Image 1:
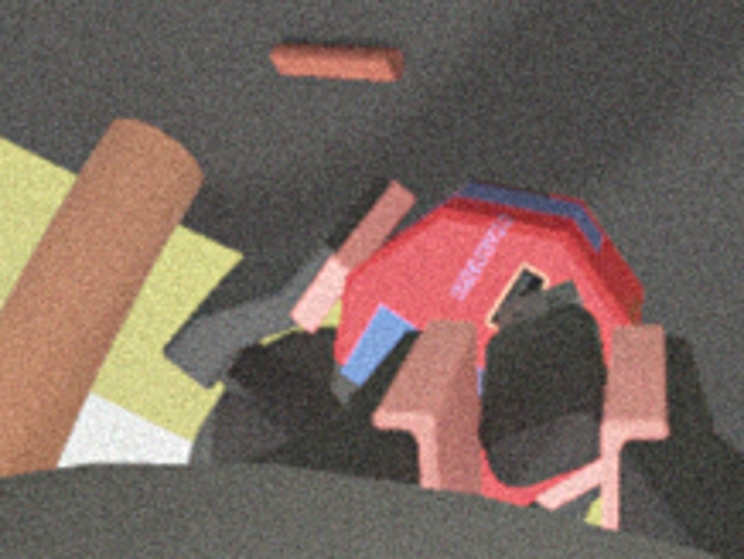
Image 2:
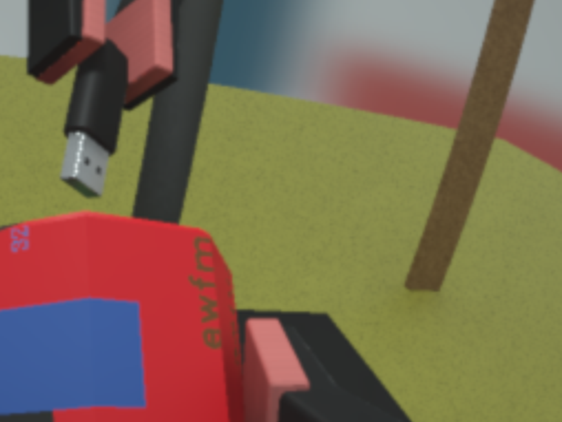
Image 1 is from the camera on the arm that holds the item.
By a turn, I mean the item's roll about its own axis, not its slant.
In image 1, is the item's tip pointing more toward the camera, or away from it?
Away
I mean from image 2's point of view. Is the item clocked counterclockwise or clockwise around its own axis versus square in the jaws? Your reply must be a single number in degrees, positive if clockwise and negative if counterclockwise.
23
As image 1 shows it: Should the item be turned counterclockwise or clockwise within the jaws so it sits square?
Clockwise
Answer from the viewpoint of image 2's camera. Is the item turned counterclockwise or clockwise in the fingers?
Clockwise
